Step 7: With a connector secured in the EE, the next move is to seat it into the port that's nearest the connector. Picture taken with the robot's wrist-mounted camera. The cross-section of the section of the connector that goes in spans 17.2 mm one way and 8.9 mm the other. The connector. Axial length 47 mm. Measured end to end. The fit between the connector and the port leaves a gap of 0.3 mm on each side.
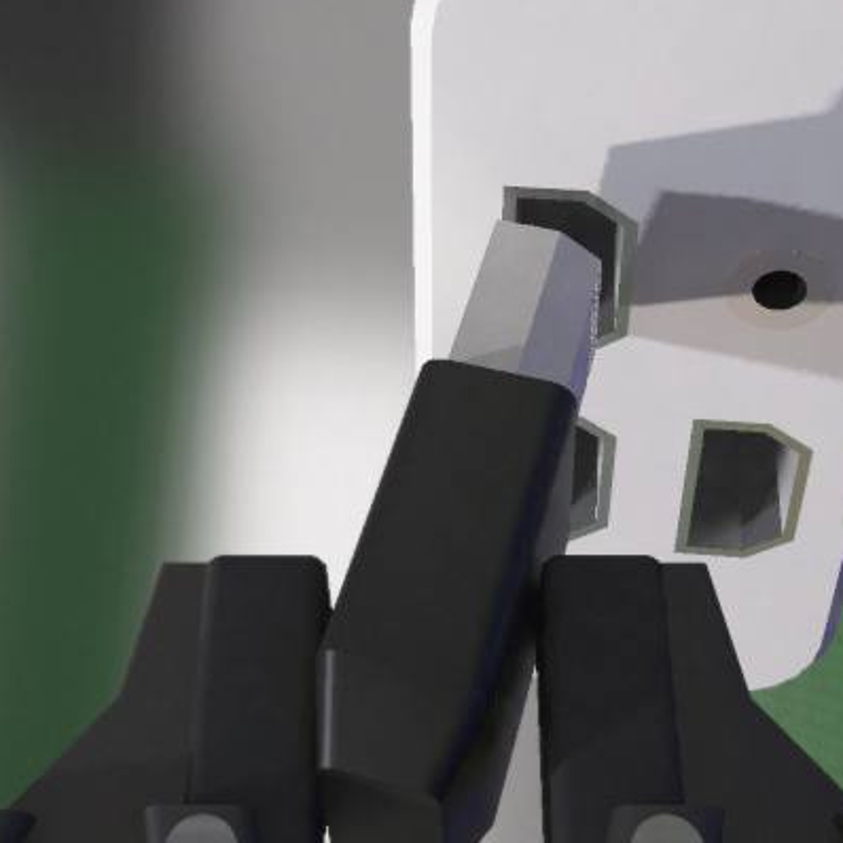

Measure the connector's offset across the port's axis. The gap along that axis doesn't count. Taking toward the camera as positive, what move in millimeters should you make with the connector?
-3.4 mm
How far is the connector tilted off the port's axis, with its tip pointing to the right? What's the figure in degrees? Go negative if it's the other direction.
+11
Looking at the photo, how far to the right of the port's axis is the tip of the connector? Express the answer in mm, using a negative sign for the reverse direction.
-1.5
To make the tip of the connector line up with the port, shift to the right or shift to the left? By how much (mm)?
Right, 1.5 mm
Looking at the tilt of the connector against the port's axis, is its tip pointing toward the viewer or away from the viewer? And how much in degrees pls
Toward, 7°
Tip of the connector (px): (547, 296)
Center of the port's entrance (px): (566, 277)
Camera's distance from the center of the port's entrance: 14.4 cm
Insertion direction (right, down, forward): [0.09, -0.64, 0.77]
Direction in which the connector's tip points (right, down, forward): [0.27, -0.71, 0.65]
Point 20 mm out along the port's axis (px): (558, 445)
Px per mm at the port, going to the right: 11.3
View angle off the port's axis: 42°
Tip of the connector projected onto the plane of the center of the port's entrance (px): (550, 247)
